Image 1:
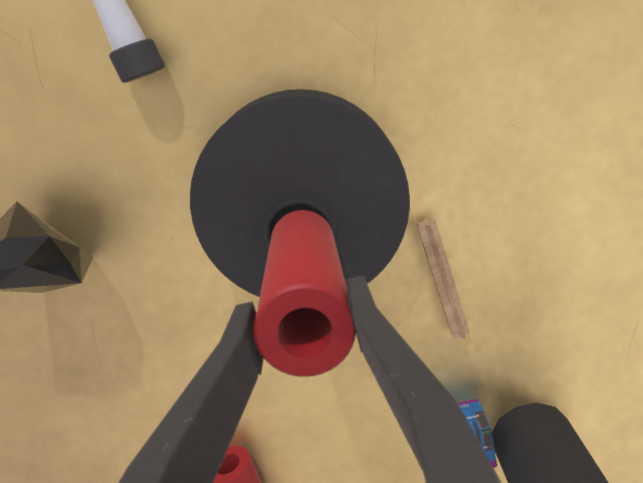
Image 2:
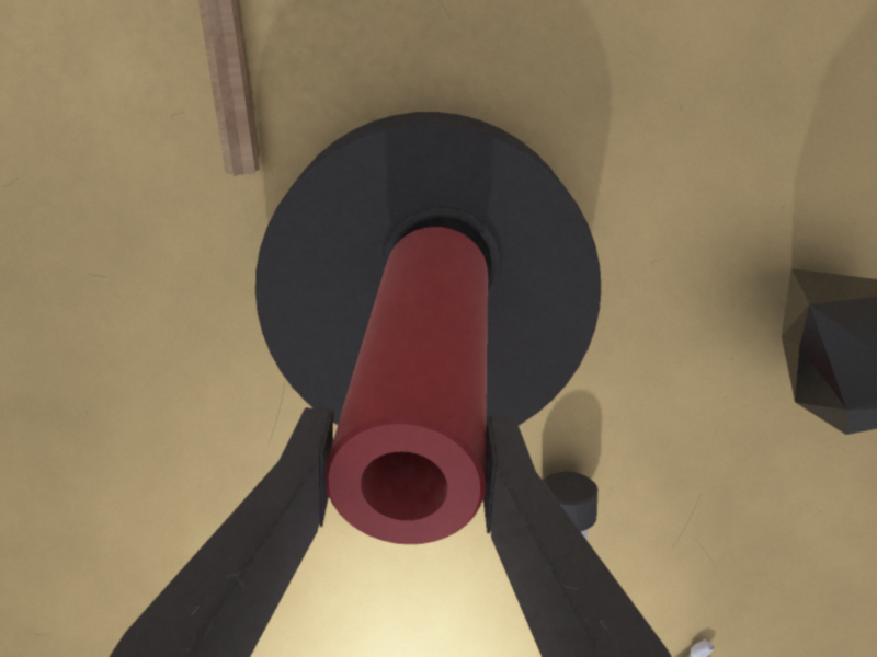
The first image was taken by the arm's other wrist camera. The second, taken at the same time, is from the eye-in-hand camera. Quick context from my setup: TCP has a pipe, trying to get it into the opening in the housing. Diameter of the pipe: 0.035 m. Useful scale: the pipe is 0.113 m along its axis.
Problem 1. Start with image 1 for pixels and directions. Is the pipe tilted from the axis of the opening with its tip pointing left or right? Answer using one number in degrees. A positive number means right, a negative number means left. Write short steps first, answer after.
Tip at (302, 240)
50 mm back along its center line: (303, 270)
If it were straight, that would be at (299, 282)
The difference has a component of 3.0 px right
At about 2.15 px/mm, that's 3.0 / 2.15 = 1.4 mm
Its back end leans asin(1.4 / 50) = 2° that way, so its tip points left
Answer: -2

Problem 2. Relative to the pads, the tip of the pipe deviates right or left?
left

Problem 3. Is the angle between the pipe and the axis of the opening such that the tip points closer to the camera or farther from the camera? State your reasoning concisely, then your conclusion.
If it were straight, the pipe would be seen about 23° from end-on
It's seen about 16° from end-on
Its back end leans 23 - 16 = 7° closer to the camera, so its tip points farther from the camera
Answer: farther
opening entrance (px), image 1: (299, 234)
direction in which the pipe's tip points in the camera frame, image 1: [-0.05, -0.27, 0.96]
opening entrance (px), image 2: (441, 266)
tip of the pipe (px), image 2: (436, 275)
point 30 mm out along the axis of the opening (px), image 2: (443, 295)
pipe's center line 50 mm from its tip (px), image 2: (425, 345)
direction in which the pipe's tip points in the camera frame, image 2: [0.06, -0.46, 0.88]
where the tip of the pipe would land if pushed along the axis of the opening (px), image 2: (436, 265)
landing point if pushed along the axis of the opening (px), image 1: (303, 233)

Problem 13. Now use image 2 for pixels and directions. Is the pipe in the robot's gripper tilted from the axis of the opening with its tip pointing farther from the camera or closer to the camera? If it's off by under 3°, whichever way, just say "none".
closer
